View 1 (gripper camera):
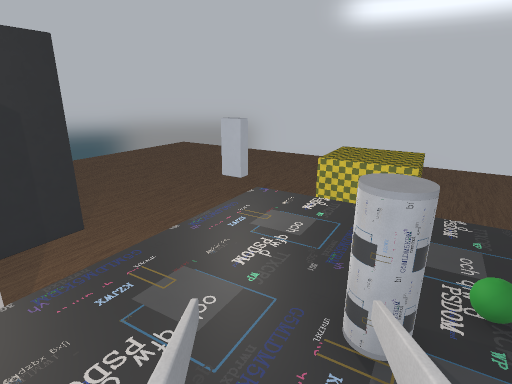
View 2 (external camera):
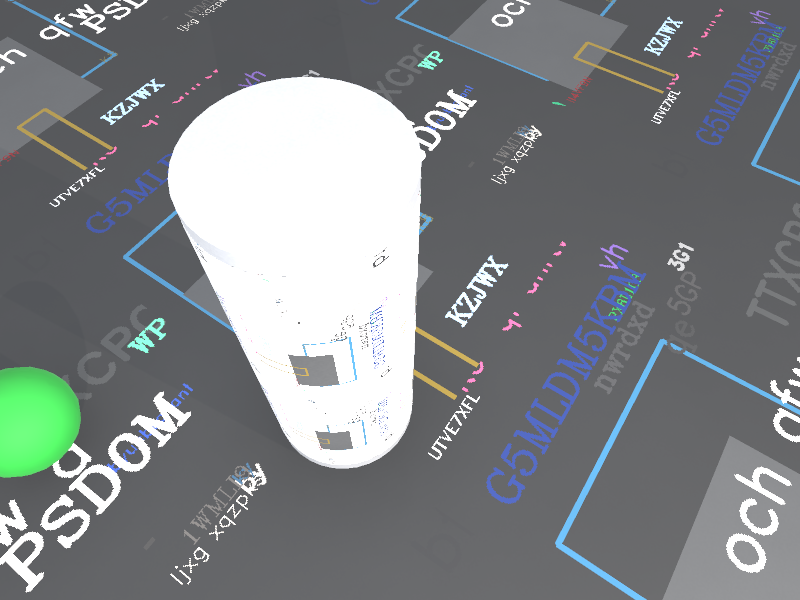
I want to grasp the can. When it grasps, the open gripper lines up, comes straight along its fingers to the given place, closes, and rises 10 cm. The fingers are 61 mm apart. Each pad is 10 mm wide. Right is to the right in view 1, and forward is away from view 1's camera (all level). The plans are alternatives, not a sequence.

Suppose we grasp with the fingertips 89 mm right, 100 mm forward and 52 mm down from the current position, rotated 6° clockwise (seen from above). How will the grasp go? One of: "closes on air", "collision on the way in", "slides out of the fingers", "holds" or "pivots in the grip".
slides out of the fingers

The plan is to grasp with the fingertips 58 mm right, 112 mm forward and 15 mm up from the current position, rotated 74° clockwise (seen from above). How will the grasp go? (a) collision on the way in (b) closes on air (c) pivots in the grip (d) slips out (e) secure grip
b

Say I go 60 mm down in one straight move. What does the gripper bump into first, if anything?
Nothing

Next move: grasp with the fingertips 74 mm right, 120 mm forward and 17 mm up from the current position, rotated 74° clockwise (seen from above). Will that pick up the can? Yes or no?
No

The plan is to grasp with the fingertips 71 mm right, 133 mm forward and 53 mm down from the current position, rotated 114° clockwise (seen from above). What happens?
It slips out as the fingers close.

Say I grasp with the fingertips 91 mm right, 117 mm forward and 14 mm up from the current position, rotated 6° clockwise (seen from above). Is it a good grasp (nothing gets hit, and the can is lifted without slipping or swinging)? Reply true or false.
true

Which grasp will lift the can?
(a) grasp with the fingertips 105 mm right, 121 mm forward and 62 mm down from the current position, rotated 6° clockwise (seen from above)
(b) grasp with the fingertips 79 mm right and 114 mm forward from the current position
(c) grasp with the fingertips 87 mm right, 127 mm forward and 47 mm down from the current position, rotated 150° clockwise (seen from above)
(c)

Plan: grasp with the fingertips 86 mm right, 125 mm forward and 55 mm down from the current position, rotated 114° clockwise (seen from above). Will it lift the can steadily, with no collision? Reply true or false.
true

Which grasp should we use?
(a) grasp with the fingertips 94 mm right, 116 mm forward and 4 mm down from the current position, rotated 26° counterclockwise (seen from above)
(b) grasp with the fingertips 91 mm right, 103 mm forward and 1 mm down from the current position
(a)

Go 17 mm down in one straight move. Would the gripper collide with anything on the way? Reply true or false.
false
